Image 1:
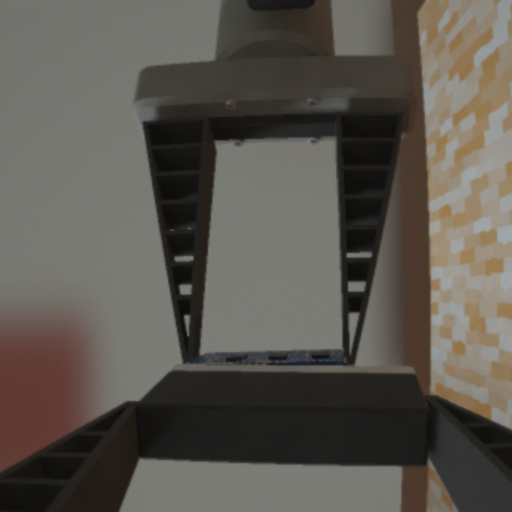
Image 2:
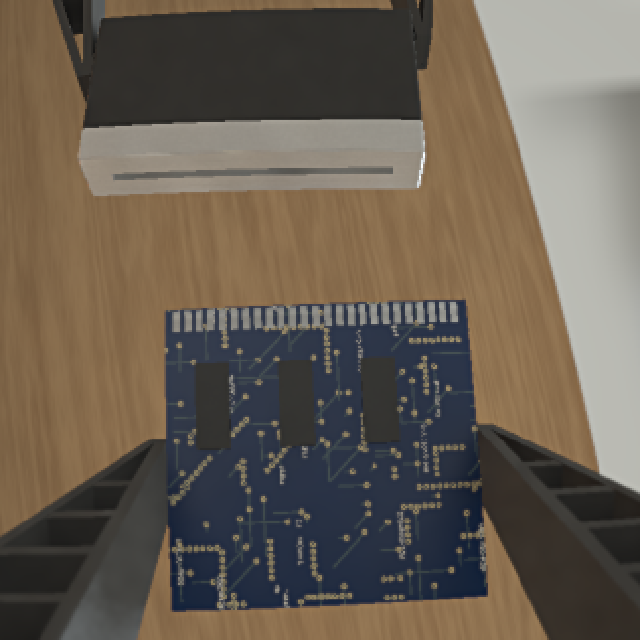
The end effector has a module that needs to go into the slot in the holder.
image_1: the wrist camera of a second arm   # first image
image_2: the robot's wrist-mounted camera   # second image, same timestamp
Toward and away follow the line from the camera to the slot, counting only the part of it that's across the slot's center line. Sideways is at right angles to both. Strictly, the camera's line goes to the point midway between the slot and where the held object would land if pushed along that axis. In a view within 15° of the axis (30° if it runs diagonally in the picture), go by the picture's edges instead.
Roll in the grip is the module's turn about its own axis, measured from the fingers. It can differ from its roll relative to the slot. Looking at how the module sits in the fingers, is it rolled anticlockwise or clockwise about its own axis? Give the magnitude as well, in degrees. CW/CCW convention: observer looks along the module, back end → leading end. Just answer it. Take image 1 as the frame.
Clockwise, 1°

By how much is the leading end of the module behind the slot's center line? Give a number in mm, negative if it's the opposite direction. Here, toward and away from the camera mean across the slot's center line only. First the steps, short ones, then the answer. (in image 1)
Image 1: leading end at [261, 365], slot at [292, 389]
Image 2: leading end at [316, 305], slot at [251, 172]
Let g be the gap along the axis, d the offset away from image 1's camera, and s the offset to the right in image 1
s ≈ -10.8 mm
In image 1 it looks 4.4 mm out along the axis: 0.29 g - 0.95 d - 0.1 s = 4.4
In image 2 it looks 22.6 mm out along the axis: 0.83 g + 0.5 d + 0.25 s = 22.6
Solving: g = 27.5 mm, d = 4.9 mm
=> 4.9

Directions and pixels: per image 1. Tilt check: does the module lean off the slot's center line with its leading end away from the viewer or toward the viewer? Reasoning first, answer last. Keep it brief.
Leading end at [261, 365]
50 mm back along its center line: [273, 353]
If it were straight, that would be at [278, 333]
The difference has a component of 19.3 px away from the viewer
At about 2.54 px/mm, that's 19.3 / 2.54 = 7.6 mm
Its back end leans asin(7.6 / 50) = 9° that way, so its leading end points toward the viewer
=> Toward

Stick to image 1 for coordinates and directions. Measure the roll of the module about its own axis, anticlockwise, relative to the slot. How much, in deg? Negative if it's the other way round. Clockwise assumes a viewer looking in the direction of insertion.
-2

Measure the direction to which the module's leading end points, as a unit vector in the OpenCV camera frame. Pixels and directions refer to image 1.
[-0.09, 0.08, -0.99]

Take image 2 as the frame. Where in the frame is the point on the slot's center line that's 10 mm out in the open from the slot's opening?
[249, 217]

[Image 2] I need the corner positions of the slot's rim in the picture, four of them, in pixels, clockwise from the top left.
[111, 173], [392, 167], [392, 173], [113, 180]

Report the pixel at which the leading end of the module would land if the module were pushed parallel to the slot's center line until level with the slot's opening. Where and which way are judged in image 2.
[314, 172]

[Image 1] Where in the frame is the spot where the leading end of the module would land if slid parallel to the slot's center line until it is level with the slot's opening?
[249, 390]

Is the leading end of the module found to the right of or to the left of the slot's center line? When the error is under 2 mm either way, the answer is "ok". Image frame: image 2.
Right

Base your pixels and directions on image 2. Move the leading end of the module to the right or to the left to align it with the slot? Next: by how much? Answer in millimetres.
Left, 11.8 mm

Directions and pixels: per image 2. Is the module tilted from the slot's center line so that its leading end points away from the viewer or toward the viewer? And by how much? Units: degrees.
Toward, 8°

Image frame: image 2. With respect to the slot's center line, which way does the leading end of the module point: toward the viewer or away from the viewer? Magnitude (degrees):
Toward, 8°
